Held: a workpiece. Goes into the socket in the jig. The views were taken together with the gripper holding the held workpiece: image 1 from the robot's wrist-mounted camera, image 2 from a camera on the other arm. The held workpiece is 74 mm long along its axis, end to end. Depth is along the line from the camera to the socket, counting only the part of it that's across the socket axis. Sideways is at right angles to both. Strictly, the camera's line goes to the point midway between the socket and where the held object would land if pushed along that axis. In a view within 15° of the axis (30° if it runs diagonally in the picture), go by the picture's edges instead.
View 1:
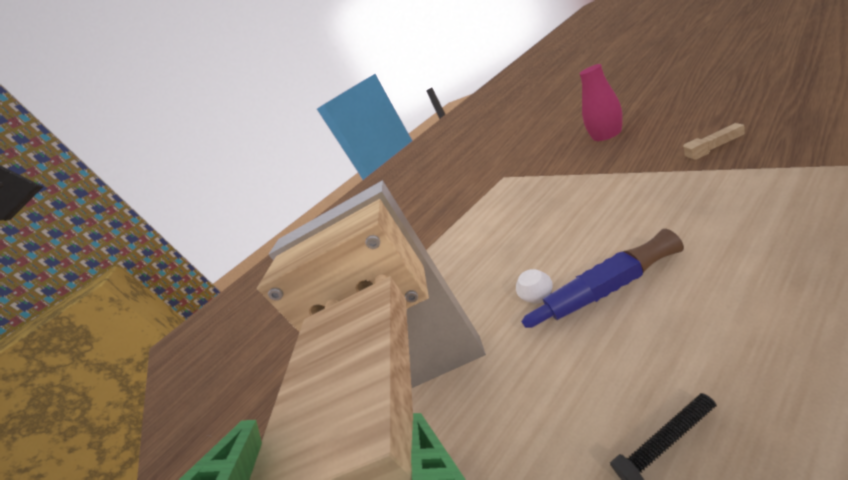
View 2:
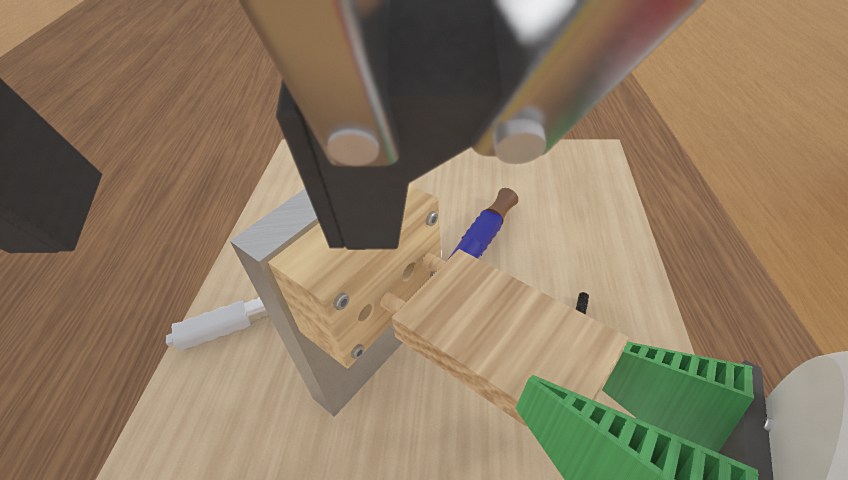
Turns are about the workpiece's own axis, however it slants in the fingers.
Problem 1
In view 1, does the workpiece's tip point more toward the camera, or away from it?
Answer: Away

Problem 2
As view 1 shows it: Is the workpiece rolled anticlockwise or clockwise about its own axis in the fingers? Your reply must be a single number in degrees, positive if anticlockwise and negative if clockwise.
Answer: 31

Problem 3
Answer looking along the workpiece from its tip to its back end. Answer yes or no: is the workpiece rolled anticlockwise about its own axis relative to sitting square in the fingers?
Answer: No

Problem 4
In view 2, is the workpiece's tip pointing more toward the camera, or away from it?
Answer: Away

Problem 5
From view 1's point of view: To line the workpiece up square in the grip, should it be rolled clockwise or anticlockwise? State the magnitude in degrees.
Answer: Clockwise, 31°
